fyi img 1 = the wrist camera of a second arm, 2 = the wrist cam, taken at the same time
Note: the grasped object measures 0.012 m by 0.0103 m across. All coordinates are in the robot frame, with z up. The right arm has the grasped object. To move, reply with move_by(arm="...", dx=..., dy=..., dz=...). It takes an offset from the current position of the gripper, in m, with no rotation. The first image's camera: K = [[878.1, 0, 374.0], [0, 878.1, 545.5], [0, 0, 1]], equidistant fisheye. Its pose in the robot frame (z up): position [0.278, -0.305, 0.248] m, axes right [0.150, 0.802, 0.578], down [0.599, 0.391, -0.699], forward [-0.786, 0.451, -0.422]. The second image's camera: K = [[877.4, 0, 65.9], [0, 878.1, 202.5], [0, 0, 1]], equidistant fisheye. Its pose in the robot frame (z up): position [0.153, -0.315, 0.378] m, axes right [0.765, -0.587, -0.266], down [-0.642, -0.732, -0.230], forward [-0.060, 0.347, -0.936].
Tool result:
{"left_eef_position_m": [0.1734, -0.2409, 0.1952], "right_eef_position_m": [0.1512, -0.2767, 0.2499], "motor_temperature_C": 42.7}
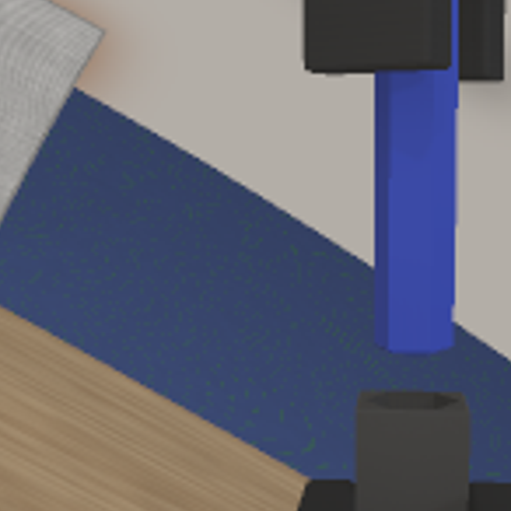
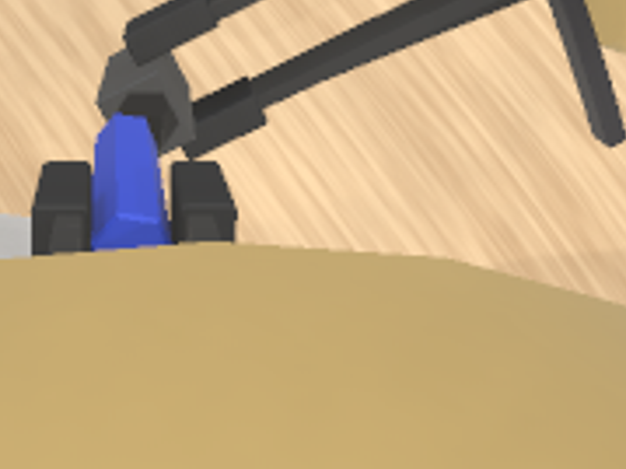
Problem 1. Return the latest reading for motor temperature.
42.7 C
